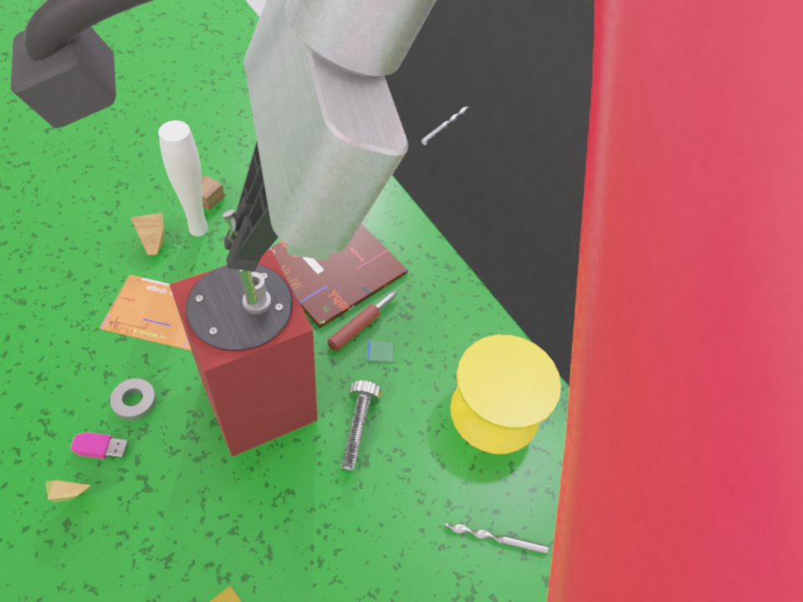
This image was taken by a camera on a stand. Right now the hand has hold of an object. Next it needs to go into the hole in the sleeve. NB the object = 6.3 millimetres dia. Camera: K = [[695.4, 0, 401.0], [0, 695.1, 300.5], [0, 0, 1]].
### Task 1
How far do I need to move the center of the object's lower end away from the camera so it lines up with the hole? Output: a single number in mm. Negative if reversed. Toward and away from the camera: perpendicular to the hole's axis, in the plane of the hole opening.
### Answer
15.7
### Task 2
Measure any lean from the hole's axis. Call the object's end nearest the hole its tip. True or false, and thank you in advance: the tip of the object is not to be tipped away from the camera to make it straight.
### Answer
False
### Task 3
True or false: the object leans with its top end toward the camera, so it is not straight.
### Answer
False
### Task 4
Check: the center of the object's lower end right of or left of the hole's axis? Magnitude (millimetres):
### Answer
2.3 mm left
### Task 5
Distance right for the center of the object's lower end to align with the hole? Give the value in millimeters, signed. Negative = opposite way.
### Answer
2.3
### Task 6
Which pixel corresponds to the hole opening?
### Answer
(253, 280)
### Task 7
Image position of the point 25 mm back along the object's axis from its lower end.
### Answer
(245, 273)
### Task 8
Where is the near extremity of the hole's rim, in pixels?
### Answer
(254, 285)
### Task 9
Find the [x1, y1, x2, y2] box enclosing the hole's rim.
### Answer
[247, 275, 259, 285]
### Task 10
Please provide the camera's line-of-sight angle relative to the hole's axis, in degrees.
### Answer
37
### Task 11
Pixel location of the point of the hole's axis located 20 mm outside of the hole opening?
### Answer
(250, 259)
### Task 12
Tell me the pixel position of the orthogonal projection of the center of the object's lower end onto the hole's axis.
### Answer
(253, 278)
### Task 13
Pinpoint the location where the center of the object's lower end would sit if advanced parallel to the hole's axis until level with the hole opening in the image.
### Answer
(253, 303)
